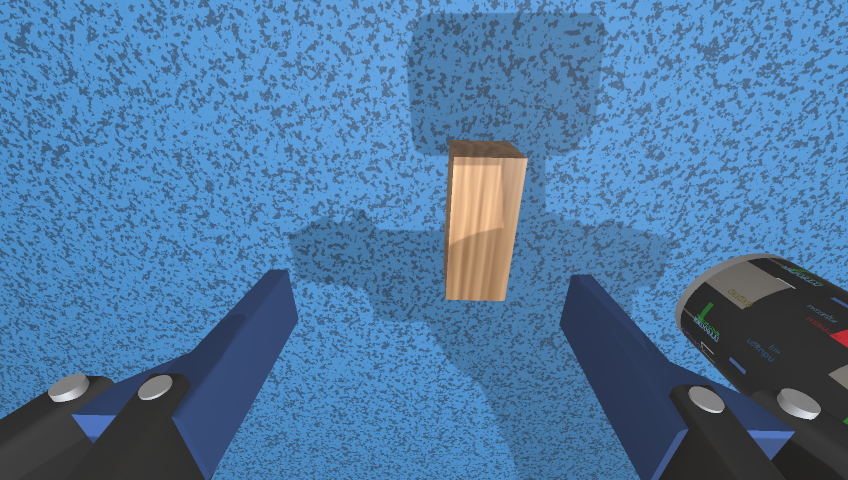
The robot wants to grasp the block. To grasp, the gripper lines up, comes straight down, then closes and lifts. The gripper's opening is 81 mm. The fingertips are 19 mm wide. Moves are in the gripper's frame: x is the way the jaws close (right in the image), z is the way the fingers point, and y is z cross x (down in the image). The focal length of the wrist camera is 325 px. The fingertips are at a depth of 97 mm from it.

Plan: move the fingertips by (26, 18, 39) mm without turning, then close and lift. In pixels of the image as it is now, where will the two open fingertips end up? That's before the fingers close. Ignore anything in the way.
(394, 275) and (584, 278)

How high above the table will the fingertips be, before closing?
40 mm

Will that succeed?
No

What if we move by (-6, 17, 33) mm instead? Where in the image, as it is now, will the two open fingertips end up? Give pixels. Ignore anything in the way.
(316, 280) and (513, 283)

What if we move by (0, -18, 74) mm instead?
(345, 171) and (515, 173)

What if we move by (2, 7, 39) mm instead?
(335, 253) and (531, 256)

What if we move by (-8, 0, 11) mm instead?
(281, 275) and (527, 279)
